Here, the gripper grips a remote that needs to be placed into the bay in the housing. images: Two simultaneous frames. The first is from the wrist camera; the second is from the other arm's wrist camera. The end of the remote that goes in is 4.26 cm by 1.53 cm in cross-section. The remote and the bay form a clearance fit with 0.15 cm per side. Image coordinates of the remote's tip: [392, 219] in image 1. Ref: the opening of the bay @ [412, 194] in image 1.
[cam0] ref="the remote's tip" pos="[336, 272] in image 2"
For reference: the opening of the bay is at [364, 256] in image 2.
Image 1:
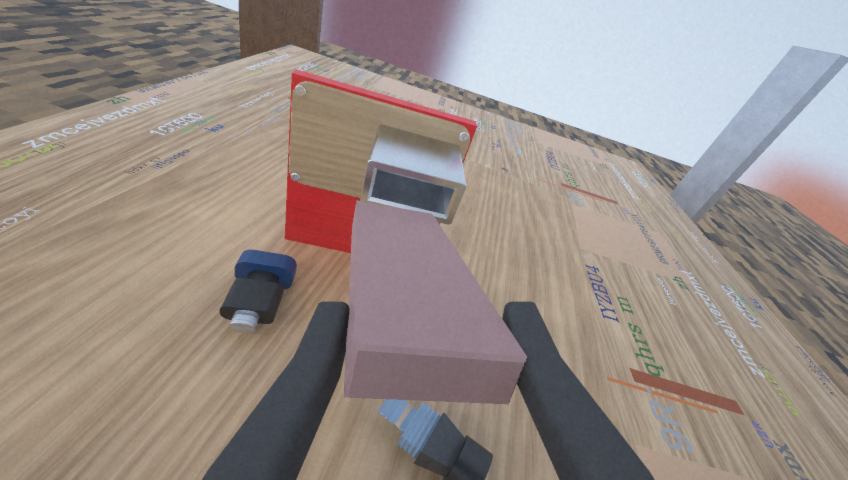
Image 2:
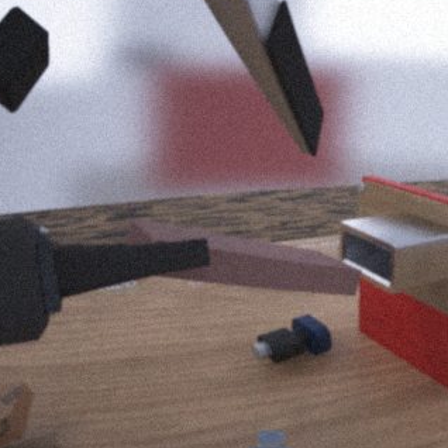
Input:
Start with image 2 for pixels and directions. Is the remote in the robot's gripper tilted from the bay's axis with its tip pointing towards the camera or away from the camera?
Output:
away

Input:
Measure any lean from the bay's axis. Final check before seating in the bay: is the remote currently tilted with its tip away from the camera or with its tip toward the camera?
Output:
It is tilted with its tip 13° away from the camera.

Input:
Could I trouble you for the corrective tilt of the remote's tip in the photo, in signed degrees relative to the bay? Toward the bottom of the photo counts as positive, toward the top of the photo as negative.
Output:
-15°

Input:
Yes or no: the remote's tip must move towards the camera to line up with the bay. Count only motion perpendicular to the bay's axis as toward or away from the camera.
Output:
yes

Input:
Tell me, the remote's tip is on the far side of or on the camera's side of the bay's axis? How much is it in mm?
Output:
11.7 mm to the far side

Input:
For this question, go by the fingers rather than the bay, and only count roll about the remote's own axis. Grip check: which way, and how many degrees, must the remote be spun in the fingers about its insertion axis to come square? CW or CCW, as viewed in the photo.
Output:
CCW 13°
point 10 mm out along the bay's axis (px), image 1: [411, 204]
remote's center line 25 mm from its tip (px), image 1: [397, 235]
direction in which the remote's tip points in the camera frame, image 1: [-0.17, -0.36, 0.92]
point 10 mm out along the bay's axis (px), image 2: [350, 259]
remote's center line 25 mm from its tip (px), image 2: [304, 268]
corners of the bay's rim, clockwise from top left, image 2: [343, 232], [388, 252], [387, 283], [343, 259]
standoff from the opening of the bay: 14.3 mm
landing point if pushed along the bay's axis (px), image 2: [356, 268]
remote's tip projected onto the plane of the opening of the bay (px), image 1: [394, 205]
